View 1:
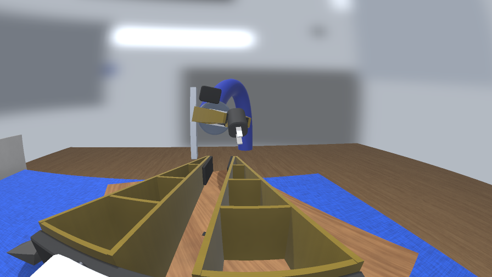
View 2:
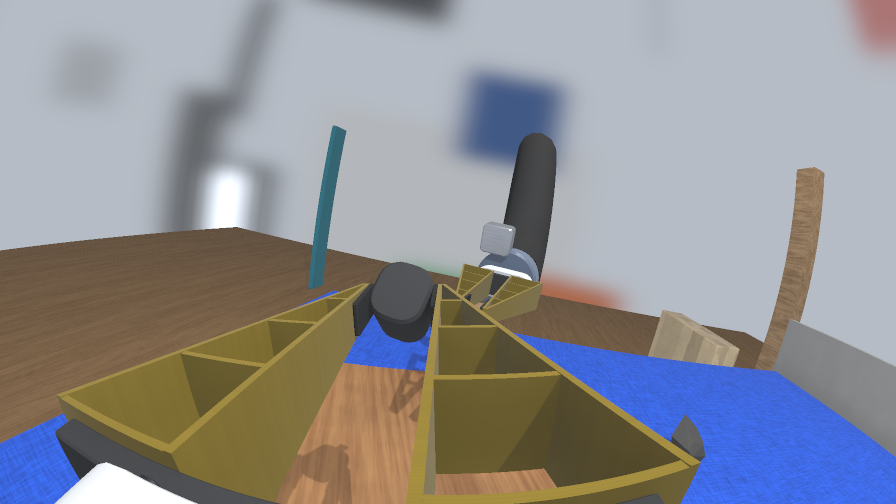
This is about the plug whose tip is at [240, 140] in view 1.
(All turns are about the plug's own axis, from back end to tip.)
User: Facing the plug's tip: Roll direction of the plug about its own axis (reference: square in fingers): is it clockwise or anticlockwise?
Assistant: anticlockwise

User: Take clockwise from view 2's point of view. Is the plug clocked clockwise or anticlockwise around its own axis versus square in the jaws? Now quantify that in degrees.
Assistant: clockwise, 19°

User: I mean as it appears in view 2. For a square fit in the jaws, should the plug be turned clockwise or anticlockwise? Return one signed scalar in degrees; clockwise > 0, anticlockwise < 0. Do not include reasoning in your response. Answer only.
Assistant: -19
